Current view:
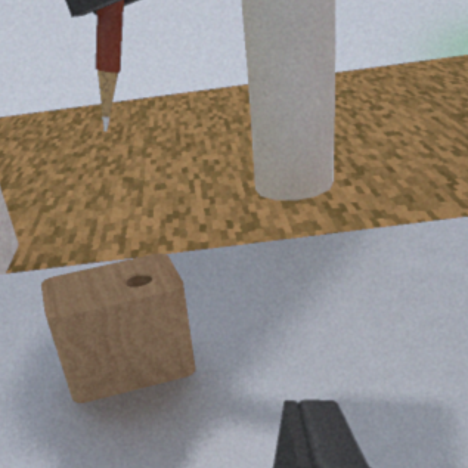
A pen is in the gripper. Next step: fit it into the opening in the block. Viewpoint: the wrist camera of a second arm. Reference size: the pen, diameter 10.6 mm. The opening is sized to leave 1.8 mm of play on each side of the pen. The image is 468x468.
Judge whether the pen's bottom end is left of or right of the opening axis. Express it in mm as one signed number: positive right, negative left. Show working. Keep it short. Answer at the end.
Bottom at (105, 131), opening at (138, 279)
Gap along the axis ≈ 75.6 mm
Pushed straight in, it lands at (136, 283)
Its miss has a component of 3.1 px left
Scale that way ≈ 1.89 px/mm
Offset = 3.1 / 1.89 = 1.6 mm
Answer: -1.6

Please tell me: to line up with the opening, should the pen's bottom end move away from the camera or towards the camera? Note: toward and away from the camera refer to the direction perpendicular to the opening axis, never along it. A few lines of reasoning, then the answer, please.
Bottom at (105, 131), opening at (138, 279)
Gap along the axis ≈ 75.6 mm
Pushed straight in, it lands at (136, 283)
Its miss has a component of 3.5 px towards the camera
Scale that way ≈ 0.86 px/mm
Offset = 3.5 / 0.86 = 4.1 mm
Answer: Away

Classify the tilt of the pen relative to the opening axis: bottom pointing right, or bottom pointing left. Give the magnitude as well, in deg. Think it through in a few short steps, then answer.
Bottom at (105, 131)
30 mm back along its center line: (108, 54)
If it were straight, that would be at (90, 54)
The difference has a component of 17.9 px right
At about 2.41 px/mm, that's 17.9 / 2.41 = 7.4 mm
Its tail end leans asin(7.4 / 30) = 14° that way, so its bottom points left
Answer: 14° left
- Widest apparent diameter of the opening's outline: 27 px
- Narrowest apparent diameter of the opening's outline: 12 px
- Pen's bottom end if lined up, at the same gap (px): (108, 128)
